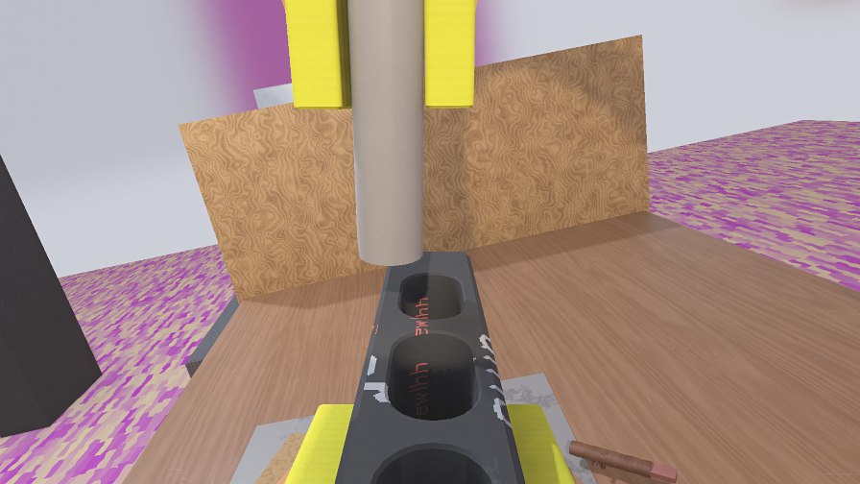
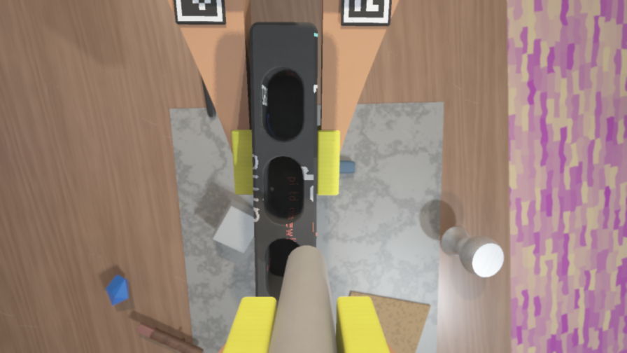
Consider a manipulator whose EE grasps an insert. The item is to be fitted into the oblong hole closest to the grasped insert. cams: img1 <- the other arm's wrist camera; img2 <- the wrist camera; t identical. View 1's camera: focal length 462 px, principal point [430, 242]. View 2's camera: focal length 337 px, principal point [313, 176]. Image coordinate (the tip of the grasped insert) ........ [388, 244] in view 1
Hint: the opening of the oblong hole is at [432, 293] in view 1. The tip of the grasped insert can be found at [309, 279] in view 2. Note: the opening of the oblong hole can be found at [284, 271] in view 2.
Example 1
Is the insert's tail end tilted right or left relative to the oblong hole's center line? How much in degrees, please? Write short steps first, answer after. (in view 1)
Leading end at [388, 244]
30 mm back along its center line: [385, 103]
If it were straight, that would be at [384, 102]
The difference has a component of 1.6 px right
At about 5.01 px/mm, that's 1.6 / 5.01 = 0.3 mm
Its tail end leans asin(0.3 / 30) = 1° that way, so its leading end points left
=> 1° right

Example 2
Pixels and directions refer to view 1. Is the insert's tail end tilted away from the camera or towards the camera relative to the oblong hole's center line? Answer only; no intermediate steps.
towards

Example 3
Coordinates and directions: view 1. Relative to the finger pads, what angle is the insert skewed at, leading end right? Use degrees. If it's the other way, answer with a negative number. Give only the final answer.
-1

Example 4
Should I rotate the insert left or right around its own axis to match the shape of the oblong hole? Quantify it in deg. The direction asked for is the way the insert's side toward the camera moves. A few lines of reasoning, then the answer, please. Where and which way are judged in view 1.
Across its leading end, its midline runs from [358, 246] to [418, 243]
Matched to the oblong hole, that would run from [358, 244] to [418, 245]
So it's rolled about 10° right
=> 10° left

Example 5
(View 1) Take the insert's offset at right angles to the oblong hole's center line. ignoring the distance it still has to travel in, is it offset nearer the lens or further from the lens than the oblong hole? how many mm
nearer the lens, 2.4 mm

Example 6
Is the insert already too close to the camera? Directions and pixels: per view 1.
Yes

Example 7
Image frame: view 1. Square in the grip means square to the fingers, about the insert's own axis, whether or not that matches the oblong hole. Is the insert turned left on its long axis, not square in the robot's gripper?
no

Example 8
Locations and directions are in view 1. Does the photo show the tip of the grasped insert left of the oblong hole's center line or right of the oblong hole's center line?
left

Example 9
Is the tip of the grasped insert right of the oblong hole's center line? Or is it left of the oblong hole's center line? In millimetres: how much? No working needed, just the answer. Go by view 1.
9.8 mm left

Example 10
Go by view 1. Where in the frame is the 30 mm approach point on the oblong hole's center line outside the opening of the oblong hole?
[432, 165]

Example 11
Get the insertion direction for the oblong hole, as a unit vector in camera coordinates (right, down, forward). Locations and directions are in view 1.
[0.00, 0.95, 0.30]

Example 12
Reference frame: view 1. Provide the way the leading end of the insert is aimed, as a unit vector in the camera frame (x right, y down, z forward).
[-0.01, 0.94, 0.33]

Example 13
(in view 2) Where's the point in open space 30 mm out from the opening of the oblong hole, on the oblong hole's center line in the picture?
[276, 315]

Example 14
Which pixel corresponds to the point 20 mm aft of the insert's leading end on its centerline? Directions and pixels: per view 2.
[308, 309]

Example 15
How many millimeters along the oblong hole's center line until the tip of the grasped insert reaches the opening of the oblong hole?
12.9 mm

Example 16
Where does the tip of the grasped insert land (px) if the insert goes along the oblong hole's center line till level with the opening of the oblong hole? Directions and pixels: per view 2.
[309, 264]

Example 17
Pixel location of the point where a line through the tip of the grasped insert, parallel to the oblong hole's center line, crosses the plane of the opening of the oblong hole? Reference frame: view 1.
[390, 298]
